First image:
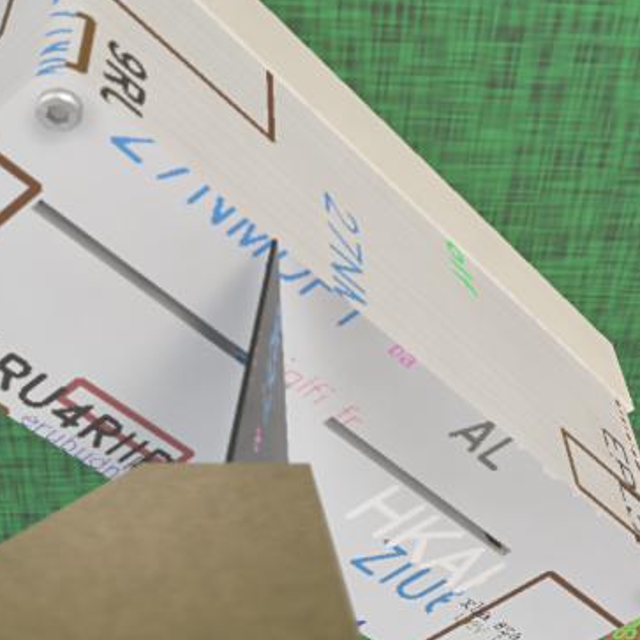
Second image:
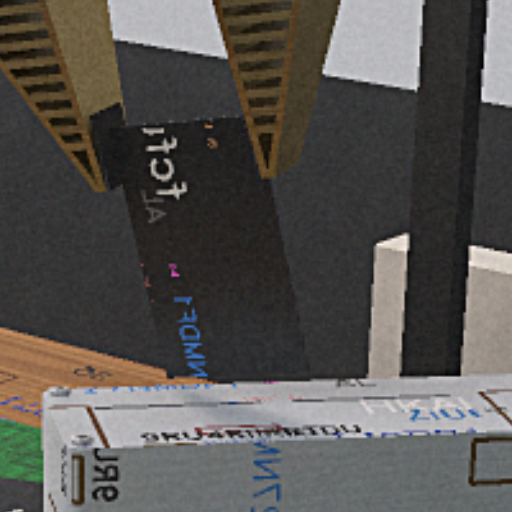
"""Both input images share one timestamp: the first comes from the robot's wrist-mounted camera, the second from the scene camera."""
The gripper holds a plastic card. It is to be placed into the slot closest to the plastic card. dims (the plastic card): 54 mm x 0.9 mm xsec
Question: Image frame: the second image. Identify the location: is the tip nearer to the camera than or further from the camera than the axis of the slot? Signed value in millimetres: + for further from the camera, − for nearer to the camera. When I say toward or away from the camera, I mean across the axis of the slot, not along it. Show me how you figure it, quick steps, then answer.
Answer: The second image: tip at [237, 375], slot at [178, 405]
The first image: tip at [282, 385], slot at [170, 303]
Let g be the gap along the axis, d the offset away from the second image's camera, and s the offset to the right in the second image
s ≈ 19.0 mm
In the second image it looks 10.4 mm out along the axis: 0.95 g + 0.32 d = 10.4
In the first image it looks 19.1 mm across the axis (right is positive): 0.8 d + 0.6 s = 19.1
Solving: g = 7.7 mm, d = 9.6 mm
Answer: 9.6

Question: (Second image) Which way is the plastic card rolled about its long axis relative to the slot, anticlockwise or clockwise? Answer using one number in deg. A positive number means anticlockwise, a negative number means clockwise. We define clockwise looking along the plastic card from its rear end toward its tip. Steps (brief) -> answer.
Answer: Across its tip, its midline runs from [171, 378] to [306, 372]
Matched to the slot, that would run from [163, 394] to [311, 356]
So it's rolled about 40° clockwise
Answer: -40

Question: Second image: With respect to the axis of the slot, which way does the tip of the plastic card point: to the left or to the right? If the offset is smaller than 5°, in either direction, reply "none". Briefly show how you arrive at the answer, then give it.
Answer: Tip at [237, 375]
50 mm back along its center line: [206, 230]
If it were straight, that would be at [242, 228]
The difference has a component of 36.6 px to the left
At about 3.11 px/mm, that's 36.6 / 3.11 = 11.8 mm
Its rear end leans asin(11.8 / 50) = 14° that way, so its tip points to the right
Answer: Right
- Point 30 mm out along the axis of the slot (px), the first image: [161, 439]
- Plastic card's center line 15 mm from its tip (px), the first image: [274, 437]
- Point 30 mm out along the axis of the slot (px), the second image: [180, 317]
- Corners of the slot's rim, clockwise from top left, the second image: [93, 407], [260, 401], [262, 403], [94, 409]
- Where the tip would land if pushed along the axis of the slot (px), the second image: [237, 397]
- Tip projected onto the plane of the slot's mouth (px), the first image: [281, 352]

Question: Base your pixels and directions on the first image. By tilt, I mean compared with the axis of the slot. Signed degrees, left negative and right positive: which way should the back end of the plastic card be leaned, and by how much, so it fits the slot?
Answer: +7°

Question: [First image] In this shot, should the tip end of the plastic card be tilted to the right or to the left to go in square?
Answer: It should be tilted to the left.

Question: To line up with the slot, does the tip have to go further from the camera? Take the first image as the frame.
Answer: No

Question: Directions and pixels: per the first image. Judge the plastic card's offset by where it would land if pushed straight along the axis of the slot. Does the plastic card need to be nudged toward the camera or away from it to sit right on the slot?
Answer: Toward it
